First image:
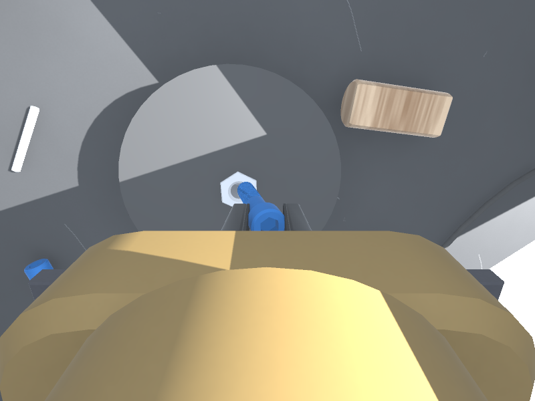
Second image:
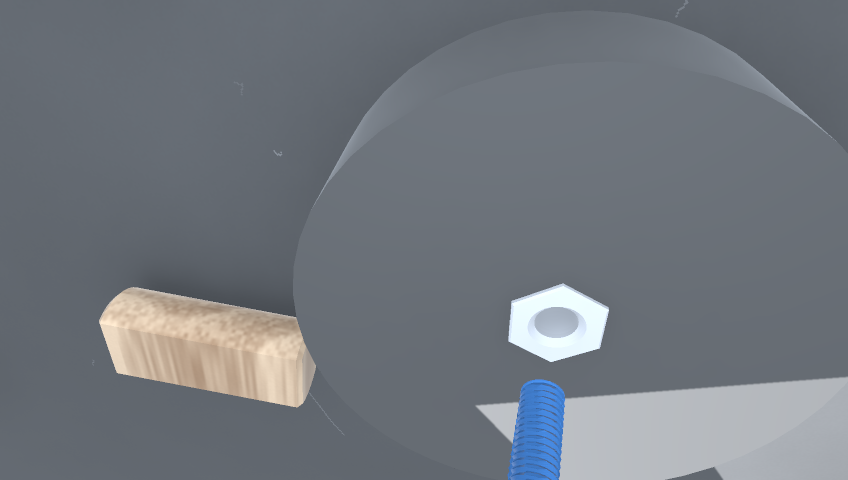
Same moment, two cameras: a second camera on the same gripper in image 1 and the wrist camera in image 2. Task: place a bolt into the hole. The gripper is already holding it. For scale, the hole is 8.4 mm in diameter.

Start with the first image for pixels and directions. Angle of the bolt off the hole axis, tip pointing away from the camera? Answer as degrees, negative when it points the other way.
0
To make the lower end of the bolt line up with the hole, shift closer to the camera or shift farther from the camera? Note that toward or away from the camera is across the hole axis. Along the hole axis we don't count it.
Farther
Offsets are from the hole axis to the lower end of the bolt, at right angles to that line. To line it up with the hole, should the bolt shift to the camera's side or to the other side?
the other side
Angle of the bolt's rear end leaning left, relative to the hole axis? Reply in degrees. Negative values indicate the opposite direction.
-8
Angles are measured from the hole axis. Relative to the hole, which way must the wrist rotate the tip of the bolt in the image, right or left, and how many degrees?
Right, 8 degrees
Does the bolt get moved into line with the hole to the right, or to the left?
left
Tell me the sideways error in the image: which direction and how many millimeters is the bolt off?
Right, 3.1 mm
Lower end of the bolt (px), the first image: [245, 189]
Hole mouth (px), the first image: [239, 191]
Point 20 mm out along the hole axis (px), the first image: [241, 207]
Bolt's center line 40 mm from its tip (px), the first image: [268, 225]
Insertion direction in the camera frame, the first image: [-0.13, -0.36, 0.92]
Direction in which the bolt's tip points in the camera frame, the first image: [-0.26, -0.34, 0.91]
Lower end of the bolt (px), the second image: [542, 392]
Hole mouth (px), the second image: [556, 327]
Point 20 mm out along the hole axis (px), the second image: [565, 417]
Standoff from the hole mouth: 11.6 mm
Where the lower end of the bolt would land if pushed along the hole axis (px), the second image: [539, 344]
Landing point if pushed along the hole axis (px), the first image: [243, 181]
